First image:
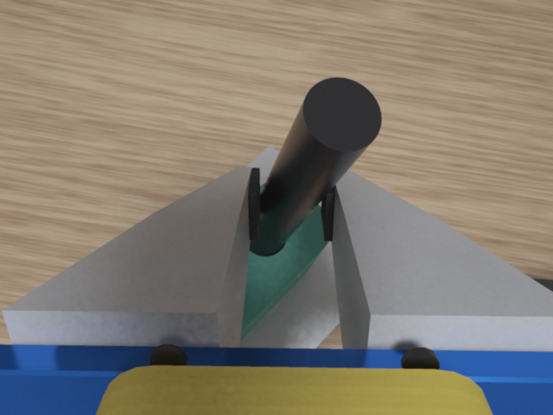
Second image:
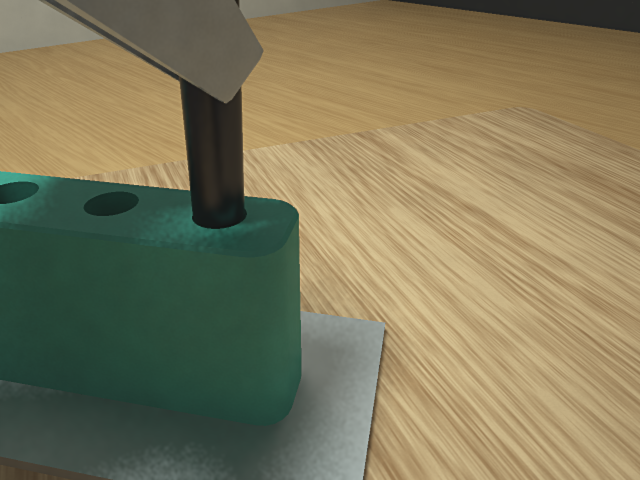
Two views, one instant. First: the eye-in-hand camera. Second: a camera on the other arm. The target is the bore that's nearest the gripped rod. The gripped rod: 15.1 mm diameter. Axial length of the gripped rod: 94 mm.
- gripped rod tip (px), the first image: [264, 234]
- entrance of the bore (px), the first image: [265, 234]
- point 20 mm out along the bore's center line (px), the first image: [267, 220]
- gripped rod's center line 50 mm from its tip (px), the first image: [293, 189]
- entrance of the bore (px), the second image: [219, 215]
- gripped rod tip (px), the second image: [218, 211]
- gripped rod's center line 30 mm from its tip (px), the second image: [212, 116]
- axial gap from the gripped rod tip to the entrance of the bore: 1.0 mm
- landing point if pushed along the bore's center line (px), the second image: [219, 214]
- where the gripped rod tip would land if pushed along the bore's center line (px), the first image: [264, 234]
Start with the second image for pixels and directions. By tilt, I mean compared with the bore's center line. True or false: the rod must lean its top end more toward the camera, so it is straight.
False
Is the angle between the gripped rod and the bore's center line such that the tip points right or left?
left
